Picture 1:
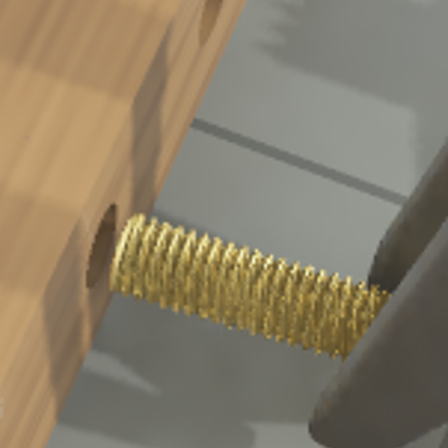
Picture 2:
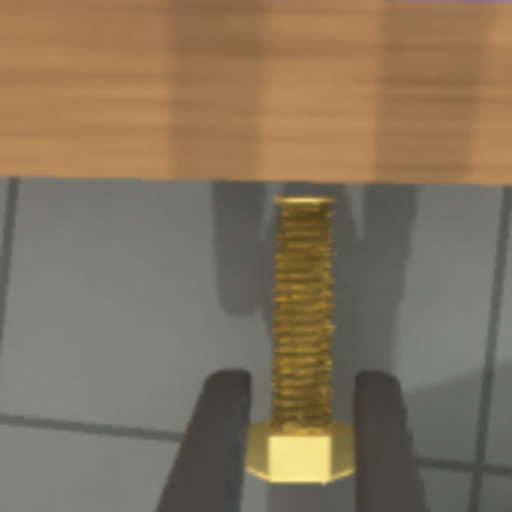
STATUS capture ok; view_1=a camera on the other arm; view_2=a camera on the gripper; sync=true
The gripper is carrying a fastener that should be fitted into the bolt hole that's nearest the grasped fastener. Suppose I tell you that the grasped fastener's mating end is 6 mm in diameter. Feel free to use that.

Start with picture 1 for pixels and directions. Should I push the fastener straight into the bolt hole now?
Yes. It's lined up and straight, so guide it straight in.
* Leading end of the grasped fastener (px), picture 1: (122, 252)
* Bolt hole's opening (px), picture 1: (101, 246)
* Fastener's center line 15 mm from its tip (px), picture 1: (324, 313)
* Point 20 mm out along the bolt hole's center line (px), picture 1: (370, 328)
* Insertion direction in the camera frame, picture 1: [-0.93, -0.30, 0.19]
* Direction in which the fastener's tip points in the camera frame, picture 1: [-0.94, -0.30, 0.19]
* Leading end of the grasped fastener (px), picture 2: (305, 196)
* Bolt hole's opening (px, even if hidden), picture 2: (305, 179)
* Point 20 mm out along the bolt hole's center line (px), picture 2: (301, 394)
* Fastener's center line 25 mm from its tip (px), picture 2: (300, 465)
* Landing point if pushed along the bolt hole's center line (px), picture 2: (305, 179)
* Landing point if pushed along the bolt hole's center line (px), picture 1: (101, 246)
